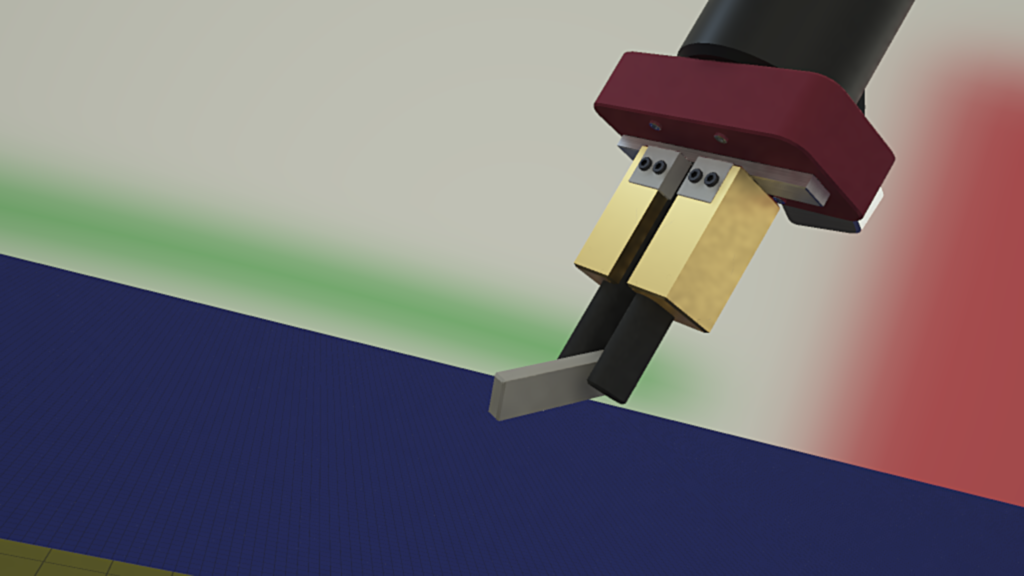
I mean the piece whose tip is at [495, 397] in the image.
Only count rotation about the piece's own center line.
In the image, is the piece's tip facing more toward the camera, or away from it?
toward
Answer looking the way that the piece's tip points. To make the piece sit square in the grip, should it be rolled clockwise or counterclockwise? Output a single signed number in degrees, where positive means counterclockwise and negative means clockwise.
-11
